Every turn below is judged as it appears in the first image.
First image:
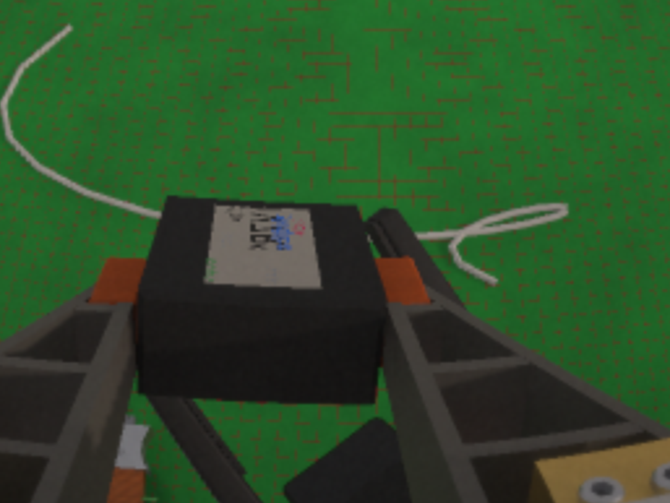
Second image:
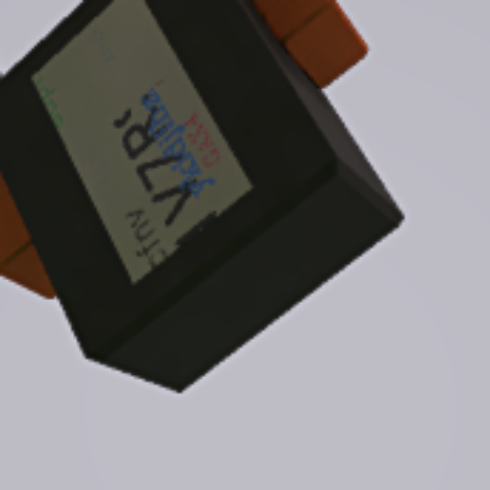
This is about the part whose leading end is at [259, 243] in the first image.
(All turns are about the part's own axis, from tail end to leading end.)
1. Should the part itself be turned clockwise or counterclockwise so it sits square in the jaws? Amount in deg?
counterclockwise, 3°
